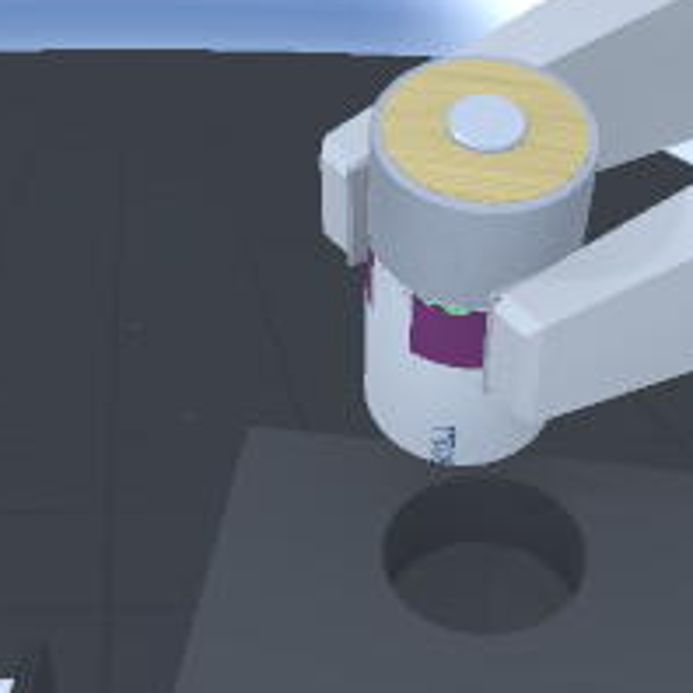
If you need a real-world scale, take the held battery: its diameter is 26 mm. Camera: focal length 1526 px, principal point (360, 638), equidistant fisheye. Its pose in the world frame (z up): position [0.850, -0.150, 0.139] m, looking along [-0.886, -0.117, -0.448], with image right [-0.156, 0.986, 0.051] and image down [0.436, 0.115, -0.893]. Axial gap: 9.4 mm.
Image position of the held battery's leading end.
(458, 388)

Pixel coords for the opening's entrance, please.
(484, 551)

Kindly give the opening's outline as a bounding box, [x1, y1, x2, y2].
[381, 475, 586, 635]

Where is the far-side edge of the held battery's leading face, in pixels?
(462, 315)

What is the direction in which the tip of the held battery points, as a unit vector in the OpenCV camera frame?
[-0.01, 0.45, 0.89]

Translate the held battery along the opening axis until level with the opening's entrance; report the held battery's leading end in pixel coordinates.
(457, 435)

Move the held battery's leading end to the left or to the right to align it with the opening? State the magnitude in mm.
4 mm right

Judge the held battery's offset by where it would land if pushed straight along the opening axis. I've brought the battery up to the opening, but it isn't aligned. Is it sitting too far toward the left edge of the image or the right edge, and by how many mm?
The left edge, 4 mm

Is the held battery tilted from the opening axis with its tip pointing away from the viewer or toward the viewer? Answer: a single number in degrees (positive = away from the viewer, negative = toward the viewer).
9

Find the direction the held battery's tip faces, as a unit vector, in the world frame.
[-0.59, -0.06, -0.80]

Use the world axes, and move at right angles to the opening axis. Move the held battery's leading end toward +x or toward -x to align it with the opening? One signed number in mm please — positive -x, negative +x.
-18

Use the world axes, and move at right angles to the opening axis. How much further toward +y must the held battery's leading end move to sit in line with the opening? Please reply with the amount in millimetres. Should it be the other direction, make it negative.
6

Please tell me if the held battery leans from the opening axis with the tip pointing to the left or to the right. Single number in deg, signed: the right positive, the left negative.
-3

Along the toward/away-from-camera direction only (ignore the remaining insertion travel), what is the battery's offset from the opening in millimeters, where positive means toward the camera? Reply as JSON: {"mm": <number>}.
{"mm": -21}

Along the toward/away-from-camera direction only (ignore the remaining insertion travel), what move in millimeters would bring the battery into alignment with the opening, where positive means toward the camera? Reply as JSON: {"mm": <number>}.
{"mm": 21}

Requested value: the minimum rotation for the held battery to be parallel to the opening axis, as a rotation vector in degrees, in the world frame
[3, -9, -2]

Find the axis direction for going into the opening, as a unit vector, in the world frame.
[-0.47, 0.00, -0.88]

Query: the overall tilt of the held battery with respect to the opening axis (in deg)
9
